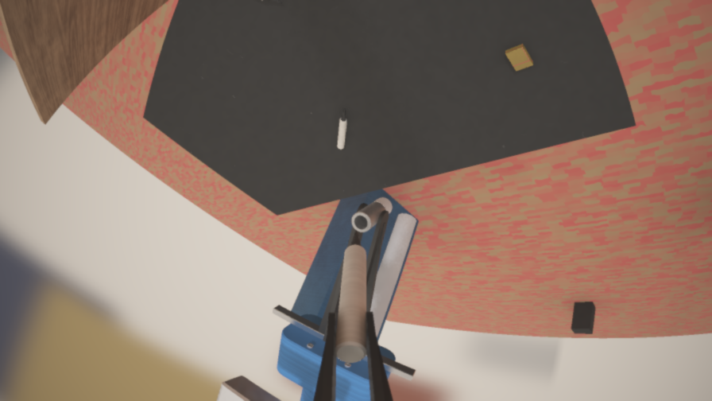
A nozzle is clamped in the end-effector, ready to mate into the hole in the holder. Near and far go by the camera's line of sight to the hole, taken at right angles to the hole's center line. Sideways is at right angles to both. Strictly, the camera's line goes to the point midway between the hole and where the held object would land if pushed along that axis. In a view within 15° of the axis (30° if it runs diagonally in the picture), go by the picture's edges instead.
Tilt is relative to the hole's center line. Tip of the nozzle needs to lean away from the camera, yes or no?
No
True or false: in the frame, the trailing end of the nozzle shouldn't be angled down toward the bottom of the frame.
True
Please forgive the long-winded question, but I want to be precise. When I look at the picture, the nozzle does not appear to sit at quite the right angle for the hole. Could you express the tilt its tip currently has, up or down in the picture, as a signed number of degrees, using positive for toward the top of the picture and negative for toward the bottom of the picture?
+20°
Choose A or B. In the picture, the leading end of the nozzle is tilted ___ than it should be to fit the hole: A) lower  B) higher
B
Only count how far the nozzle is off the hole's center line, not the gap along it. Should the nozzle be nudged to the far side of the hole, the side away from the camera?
No
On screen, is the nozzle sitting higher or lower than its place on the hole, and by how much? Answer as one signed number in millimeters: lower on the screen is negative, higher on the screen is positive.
-3.2 mm
